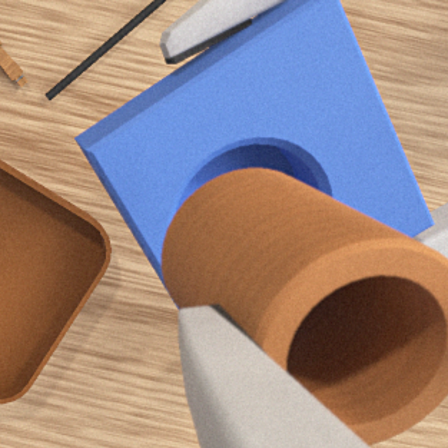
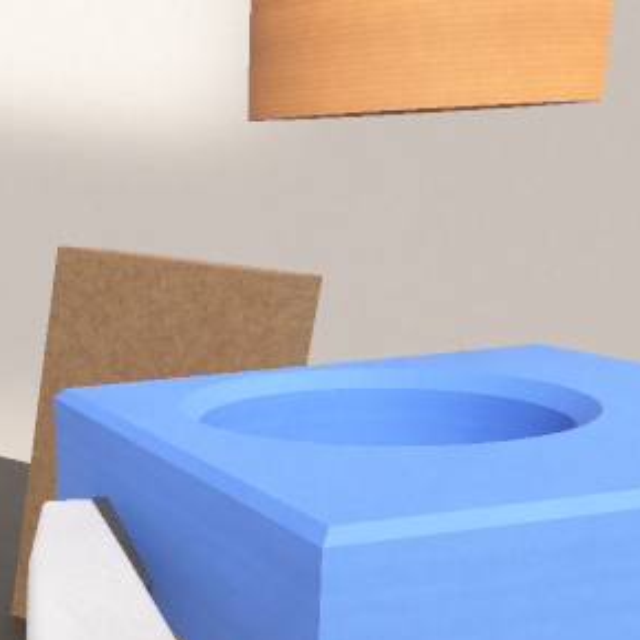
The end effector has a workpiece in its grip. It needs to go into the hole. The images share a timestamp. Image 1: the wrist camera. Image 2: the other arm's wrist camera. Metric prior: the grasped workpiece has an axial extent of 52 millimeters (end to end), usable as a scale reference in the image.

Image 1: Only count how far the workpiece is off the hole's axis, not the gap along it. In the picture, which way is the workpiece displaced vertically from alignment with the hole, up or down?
Up
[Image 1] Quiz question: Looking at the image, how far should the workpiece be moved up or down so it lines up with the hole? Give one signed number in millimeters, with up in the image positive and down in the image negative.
-1.9 mm
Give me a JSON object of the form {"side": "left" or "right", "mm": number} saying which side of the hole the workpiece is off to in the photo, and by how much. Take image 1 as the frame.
{"side": "left", "mm": 12.8}
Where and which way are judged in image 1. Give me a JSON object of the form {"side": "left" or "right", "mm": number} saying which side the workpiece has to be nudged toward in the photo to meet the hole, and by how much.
{"side": "right", "mm": 12.8}
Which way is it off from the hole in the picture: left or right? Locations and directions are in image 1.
Left
